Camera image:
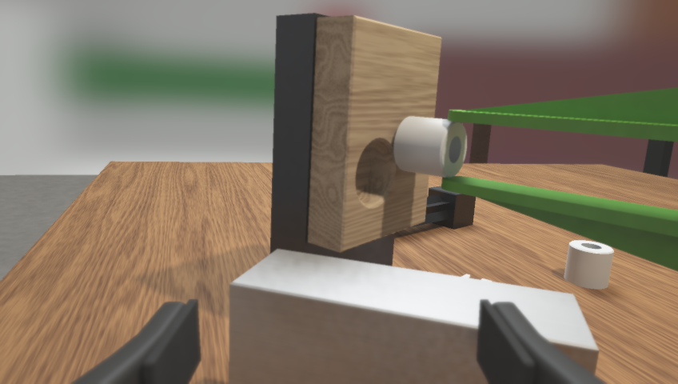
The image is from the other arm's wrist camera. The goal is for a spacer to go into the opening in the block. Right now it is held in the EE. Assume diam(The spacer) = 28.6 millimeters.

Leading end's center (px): (408, 143)
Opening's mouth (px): (376, 173)
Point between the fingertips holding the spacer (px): (447, 148)
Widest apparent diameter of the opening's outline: 64 px
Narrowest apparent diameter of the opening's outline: 35 px
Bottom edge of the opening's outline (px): (371, 205)
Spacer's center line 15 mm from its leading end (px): (434, 147)
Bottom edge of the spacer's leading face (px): (404, 170)
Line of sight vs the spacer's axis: 60°
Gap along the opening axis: 2.0 mm
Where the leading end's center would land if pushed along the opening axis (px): (405, 143)
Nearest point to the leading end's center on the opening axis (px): (380, 174)
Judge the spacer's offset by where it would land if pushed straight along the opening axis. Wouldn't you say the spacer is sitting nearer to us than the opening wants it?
No
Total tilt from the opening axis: 0°
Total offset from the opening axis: 28.2 mm
